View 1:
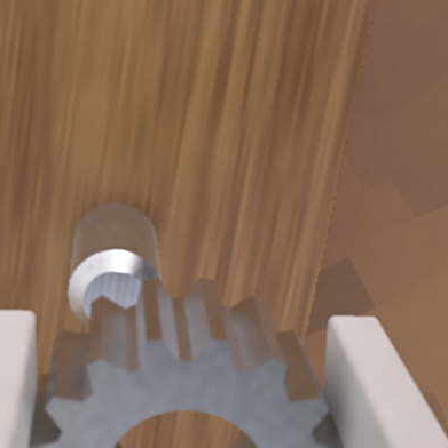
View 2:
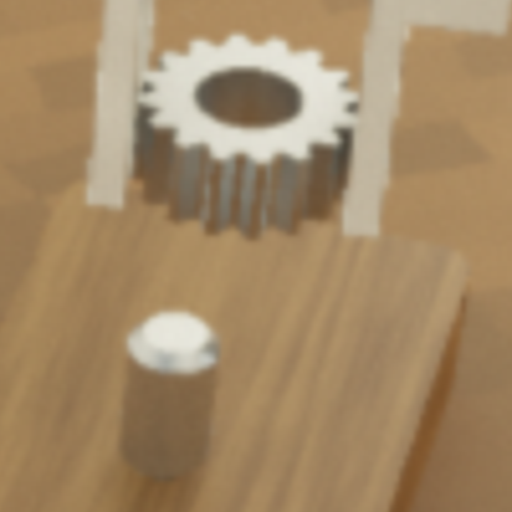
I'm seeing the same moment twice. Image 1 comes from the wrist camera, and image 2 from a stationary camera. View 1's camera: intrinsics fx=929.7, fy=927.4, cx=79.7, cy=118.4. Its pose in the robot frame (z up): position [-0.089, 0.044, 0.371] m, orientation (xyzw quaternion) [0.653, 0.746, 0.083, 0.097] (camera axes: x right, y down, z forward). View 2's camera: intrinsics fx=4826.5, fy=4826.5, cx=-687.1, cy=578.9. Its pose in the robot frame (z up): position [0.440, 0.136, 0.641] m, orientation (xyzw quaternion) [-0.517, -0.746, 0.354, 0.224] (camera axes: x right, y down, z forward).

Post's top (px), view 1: (115, 300)
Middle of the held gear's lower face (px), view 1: (176, 405)
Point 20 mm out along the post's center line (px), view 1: (115, 390)
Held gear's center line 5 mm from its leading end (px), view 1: (179, 436)
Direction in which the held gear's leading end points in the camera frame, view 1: [0.04, -0.25, 0.97]
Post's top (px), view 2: (175, 332)
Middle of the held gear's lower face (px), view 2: (240, 175)
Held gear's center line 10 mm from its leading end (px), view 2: (248, 108)
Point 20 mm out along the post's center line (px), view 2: (189, 202)
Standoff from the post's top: 24.2 mm
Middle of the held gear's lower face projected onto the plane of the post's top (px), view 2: (222, 333)
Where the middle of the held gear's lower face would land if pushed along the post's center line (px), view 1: (163, 294)
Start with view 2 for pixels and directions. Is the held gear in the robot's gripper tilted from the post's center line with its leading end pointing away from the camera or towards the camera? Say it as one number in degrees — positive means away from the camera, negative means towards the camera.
0
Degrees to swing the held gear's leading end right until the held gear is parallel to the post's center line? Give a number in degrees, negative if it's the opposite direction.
0
